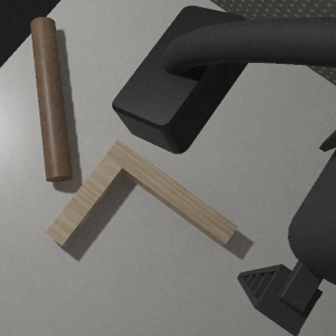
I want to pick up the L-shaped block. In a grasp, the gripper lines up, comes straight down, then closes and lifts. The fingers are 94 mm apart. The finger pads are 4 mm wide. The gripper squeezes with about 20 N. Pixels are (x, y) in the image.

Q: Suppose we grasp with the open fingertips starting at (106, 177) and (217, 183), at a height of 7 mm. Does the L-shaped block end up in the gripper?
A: No
